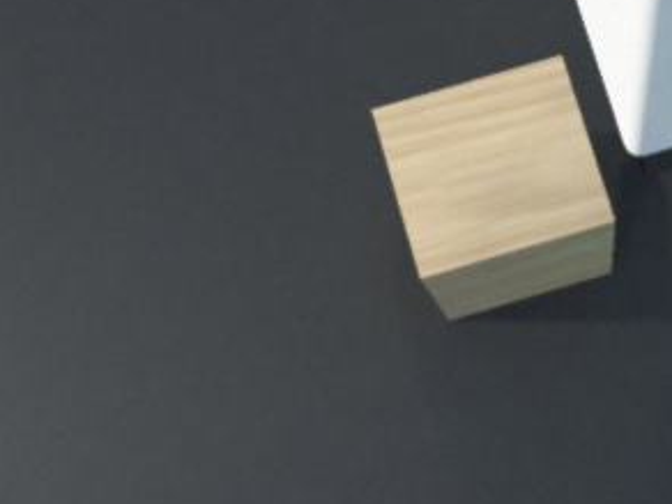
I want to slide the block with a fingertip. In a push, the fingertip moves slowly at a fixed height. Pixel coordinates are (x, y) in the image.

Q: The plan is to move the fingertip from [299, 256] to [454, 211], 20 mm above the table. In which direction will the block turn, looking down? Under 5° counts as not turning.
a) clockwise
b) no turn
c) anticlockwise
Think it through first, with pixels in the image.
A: In the image, it goes mostly right.
The center of mass is at [501, 197].
The push's line passes through the center of mass.
Pushing right, through the center of mass, slides it with almost no turn.
Answer: b
